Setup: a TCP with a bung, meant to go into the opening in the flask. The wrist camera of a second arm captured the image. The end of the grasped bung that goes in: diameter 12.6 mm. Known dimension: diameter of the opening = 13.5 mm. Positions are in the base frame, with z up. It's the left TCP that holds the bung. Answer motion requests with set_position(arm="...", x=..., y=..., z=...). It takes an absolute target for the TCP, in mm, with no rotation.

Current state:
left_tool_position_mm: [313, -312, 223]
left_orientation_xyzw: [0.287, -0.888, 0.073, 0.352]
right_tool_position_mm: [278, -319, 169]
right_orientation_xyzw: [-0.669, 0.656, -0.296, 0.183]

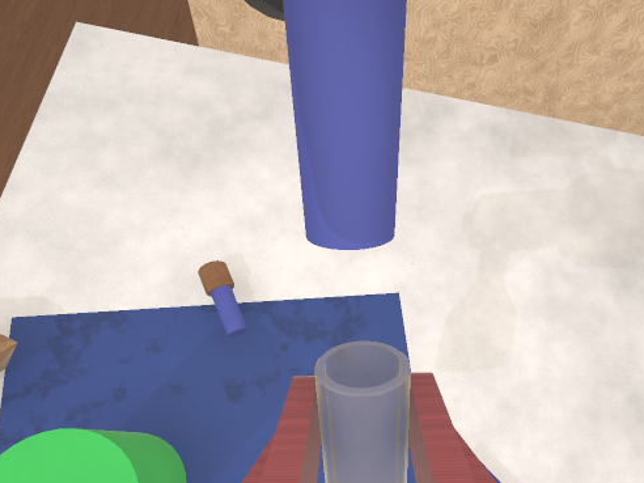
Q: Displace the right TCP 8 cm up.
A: set_position(arm="right", x=278, y=-319, z=249)
